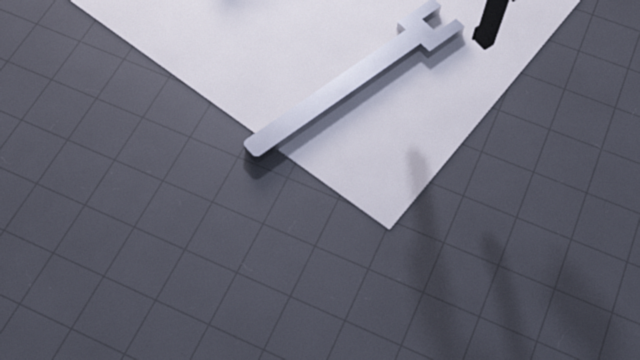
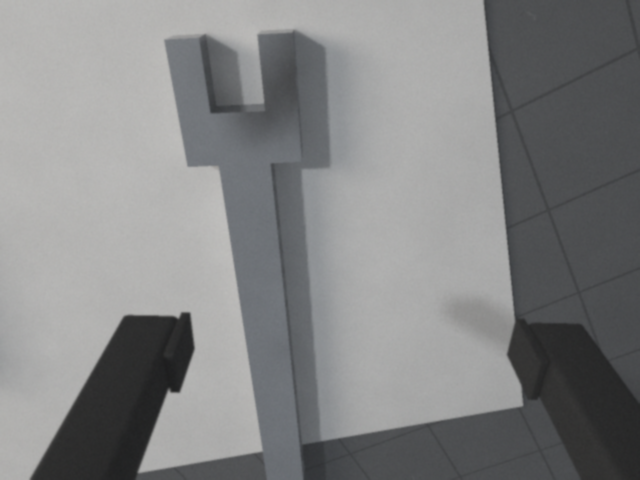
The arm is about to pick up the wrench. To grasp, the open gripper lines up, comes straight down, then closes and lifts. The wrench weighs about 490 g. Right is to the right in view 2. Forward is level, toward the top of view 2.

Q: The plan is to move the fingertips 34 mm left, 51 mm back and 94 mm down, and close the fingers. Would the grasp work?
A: Yes.

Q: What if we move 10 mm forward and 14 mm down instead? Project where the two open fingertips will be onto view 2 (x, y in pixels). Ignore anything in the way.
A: [201, 262] and [498, 268]
